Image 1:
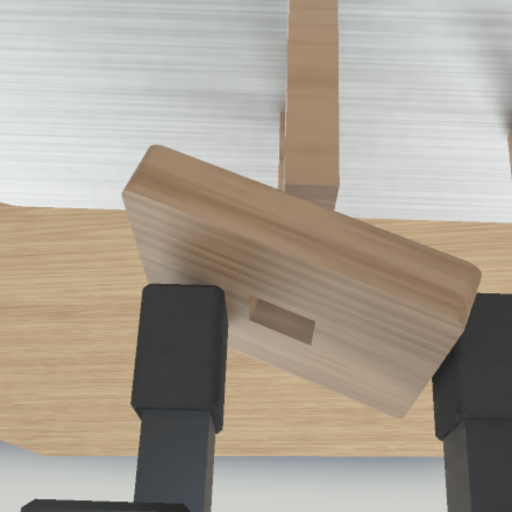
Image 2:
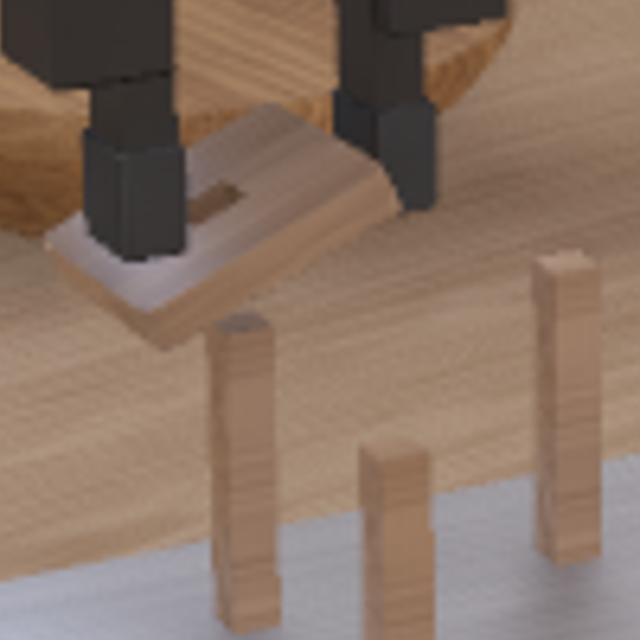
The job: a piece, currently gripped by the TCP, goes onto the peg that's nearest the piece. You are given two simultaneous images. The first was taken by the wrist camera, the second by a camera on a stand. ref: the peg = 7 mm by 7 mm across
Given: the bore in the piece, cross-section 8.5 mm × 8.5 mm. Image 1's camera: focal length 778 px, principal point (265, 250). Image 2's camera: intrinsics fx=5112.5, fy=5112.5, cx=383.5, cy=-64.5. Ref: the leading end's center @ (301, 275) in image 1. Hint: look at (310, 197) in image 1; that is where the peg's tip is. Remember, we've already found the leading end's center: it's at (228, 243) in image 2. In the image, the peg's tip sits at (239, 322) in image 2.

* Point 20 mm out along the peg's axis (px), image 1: (309, 344)
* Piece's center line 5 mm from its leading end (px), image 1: (285, 309)
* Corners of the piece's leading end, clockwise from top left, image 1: (147, 138), (487, 267), (416, 379), (178, 281)
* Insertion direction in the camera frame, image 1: [0.03, -0.92, 0.40]
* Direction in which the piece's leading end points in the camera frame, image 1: [0.40, -0.82, 0.41]
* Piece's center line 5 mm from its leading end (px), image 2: (214, 213)
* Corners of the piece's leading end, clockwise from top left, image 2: (56, 277), (288, 138), (405, 208), (164, 356)
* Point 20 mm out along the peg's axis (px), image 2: (235, 182)
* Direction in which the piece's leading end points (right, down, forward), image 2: [0.37, 0.85, 0.38]
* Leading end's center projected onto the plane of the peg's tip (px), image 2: (230, 322)
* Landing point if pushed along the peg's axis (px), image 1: (302, 195)
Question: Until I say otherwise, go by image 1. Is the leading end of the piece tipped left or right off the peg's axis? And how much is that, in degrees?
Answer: Right, 21.6 deg
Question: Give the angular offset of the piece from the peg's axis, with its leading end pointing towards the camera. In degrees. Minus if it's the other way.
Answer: -4.0
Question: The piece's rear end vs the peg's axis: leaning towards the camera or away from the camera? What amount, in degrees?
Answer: Towards, 4.0 deg
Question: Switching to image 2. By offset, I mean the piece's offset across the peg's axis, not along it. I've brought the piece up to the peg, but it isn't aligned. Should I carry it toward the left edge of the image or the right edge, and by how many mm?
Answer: The right edge, 1 mm
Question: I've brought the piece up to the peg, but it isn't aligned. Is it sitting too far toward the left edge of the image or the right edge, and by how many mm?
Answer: The left edge, 1 mm
